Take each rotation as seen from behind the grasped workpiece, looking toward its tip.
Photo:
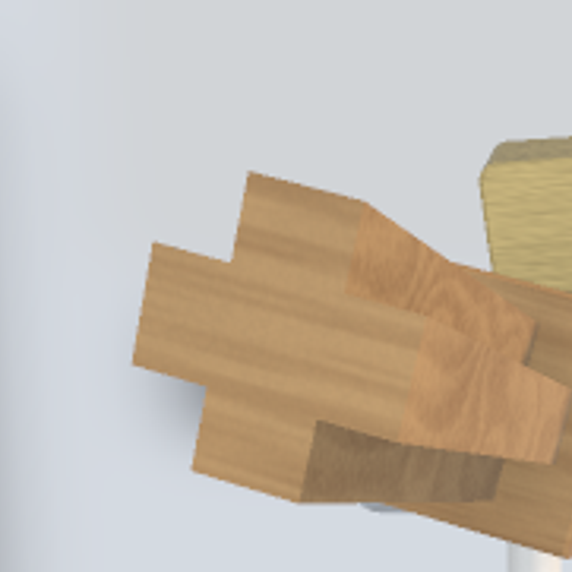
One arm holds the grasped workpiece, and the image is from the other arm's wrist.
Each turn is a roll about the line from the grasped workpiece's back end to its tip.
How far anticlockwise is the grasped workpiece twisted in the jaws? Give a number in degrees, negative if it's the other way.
17.1
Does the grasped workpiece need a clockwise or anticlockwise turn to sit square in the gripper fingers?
Clockwise
